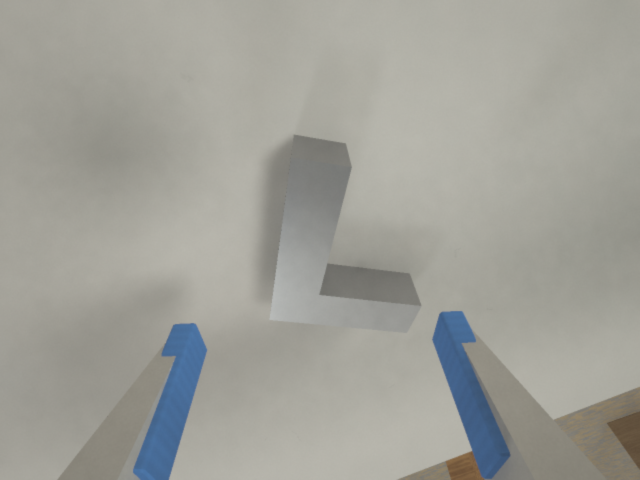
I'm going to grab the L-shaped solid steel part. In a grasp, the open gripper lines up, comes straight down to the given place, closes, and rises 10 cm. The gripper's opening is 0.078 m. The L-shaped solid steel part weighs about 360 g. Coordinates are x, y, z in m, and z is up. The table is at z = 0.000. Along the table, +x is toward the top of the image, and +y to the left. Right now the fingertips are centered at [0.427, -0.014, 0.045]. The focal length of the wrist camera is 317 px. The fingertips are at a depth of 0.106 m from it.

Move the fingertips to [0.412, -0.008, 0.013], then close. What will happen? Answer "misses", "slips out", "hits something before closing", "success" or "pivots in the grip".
hits something before closing

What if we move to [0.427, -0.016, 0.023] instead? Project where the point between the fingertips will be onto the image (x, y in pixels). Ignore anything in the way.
[323, 285]

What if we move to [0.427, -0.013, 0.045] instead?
[314, 331]

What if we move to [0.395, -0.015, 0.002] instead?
[318, 301]

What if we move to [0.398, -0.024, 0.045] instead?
[344, 378]

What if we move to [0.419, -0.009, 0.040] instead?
[305, 336]

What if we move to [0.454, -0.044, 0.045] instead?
[423, 271]

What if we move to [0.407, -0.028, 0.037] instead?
[355, 347]
